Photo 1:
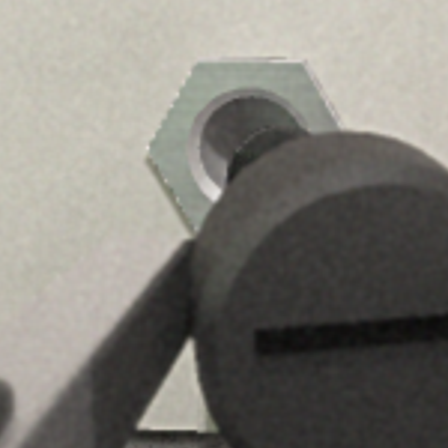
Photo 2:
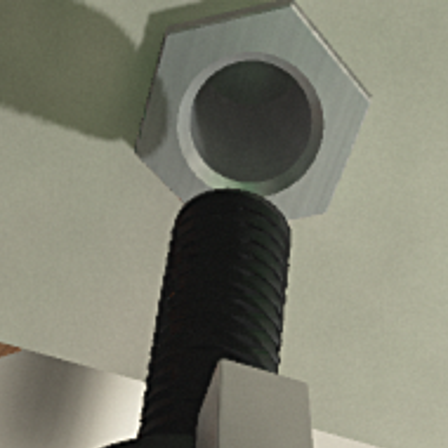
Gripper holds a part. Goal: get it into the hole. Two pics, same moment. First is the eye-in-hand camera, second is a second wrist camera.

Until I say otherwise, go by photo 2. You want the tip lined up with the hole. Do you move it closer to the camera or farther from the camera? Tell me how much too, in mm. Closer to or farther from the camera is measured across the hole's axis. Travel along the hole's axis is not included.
closer, 9.0 mm
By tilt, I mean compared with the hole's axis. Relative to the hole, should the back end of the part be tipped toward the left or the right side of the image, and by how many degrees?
Toward the right side, 3.5 degrees
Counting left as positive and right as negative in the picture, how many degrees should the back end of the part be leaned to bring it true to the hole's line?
-3.5°
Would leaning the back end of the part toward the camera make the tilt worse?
No
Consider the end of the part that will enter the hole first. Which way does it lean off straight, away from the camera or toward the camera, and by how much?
Toward the camera, 16.4°
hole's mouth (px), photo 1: (250, 151)
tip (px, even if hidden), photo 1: (280, 178)
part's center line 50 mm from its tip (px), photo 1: (332, 265)
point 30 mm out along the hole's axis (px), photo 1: (217, 191)
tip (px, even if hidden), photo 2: (231, 232)
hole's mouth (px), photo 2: (250, 128)
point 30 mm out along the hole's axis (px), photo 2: (248, 205)
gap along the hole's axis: 21.1 mm
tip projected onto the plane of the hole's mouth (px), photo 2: (234, 178)
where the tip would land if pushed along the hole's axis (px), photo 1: (297, 151)
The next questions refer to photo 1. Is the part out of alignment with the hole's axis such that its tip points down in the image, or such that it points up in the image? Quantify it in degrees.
down, 1.0°
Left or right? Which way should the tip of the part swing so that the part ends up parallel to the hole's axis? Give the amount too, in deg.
right, 16.7°
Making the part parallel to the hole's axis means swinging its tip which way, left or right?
right
